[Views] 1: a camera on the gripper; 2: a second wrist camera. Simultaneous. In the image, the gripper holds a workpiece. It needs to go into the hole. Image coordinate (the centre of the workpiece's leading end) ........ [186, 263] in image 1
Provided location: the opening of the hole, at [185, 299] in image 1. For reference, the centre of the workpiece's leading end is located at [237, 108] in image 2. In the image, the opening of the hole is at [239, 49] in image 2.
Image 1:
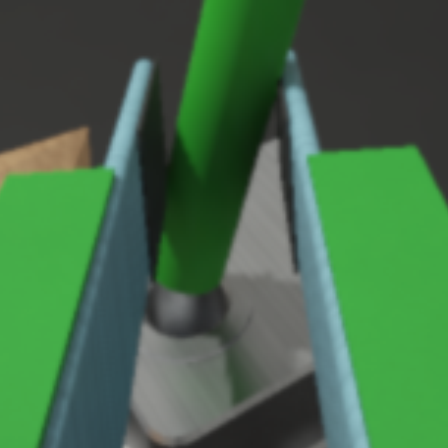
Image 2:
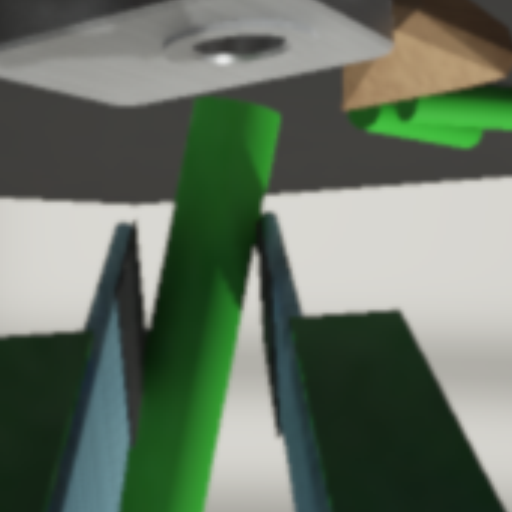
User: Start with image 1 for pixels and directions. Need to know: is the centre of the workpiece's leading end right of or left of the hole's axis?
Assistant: Right
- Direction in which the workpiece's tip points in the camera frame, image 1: [-0.19, 0.81, 0.55]
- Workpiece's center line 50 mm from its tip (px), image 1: [241, 48]
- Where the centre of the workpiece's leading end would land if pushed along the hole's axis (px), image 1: [191, 299]
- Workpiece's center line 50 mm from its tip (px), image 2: [178, 405]
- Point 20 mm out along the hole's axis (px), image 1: [175, 226]
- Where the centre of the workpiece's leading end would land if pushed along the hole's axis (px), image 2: [233, 49]
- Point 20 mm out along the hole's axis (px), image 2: [248, 165]
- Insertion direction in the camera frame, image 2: [-0.07, -0.99, 0.14]
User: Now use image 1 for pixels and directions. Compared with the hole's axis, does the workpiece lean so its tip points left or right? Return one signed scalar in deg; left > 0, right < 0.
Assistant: +15
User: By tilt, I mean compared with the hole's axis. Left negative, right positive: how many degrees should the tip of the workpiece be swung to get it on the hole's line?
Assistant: 15°
